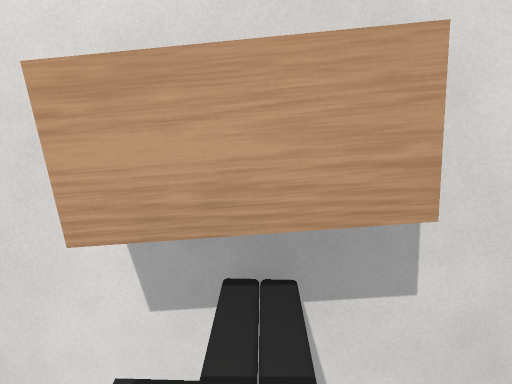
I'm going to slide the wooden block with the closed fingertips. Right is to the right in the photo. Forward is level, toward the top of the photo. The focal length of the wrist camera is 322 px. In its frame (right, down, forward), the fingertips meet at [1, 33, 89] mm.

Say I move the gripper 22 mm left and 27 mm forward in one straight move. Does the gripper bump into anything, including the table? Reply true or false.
true

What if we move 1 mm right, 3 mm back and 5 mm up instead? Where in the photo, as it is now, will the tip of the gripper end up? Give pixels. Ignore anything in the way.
[262, 336]

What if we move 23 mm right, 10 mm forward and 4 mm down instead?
[342, 276]
